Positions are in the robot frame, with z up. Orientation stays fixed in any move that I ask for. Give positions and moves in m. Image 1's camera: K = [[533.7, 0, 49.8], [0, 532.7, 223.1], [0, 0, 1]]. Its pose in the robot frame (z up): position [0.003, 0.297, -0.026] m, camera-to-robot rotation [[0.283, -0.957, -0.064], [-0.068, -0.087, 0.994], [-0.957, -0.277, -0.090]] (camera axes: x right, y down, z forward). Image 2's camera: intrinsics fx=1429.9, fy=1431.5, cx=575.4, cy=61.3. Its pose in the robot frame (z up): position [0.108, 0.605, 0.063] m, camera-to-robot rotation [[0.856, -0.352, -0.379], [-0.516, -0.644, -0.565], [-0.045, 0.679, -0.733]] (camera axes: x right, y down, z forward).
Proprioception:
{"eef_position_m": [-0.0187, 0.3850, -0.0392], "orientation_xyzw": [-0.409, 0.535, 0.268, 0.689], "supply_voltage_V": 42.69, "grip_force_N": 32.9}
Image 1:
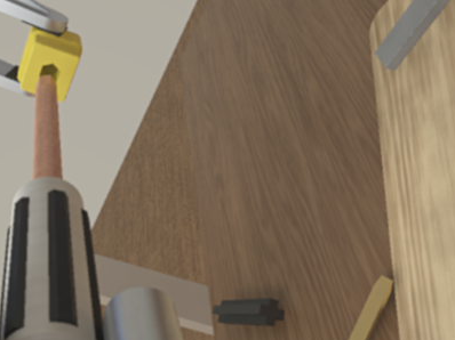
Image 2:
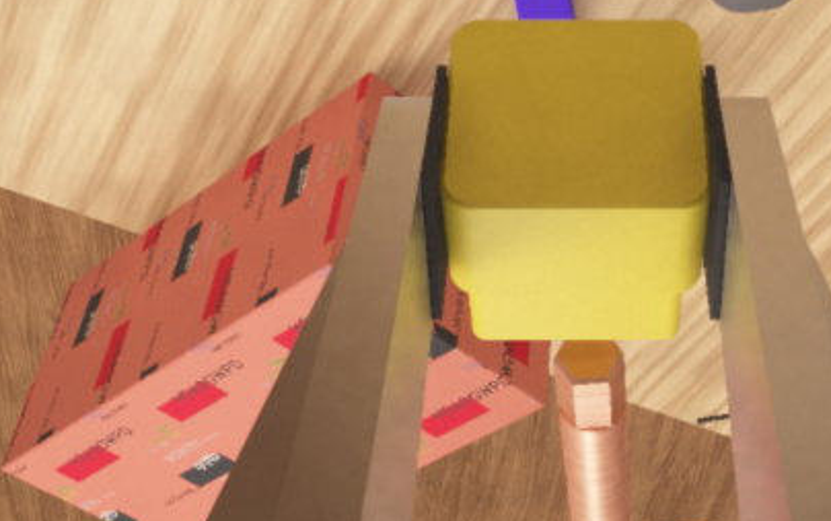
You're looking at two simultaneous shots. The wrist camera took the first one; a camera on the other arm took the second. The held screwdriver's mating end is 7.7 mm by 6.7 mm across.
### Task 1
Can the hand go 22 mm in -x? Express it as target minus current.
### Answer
[-0.0220, 0.0000, 0.0000]
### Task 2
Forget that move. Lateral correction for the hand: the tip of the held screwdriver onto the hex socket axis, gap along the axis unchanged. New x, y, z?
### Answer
[-0.0199, 0.3859, -0.0409]
